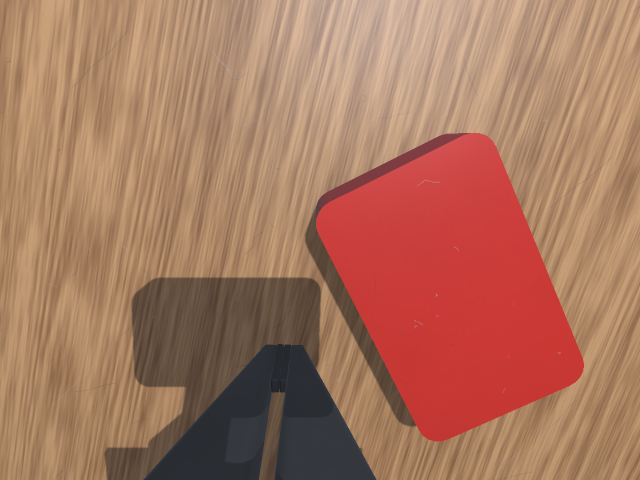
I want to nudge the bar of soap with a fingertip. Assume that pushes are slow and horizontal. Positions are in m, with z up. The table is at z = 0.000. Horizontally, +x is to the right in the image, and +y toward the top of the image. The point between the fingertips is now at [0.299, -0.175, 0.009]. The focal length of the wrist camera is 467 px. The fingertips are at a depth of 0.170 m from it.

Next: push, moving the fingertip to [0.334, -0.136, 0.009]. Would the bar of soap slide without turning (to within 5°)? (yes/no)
no

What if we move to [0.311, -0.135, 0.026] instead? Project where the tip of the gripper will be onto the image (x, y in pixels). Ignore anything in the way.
[317, 253]

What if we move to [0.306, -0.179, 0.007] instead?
[303, 357]

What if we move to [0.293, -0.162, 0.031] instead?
[260, 340]

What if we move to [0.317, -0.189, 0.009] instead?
[333, 383]
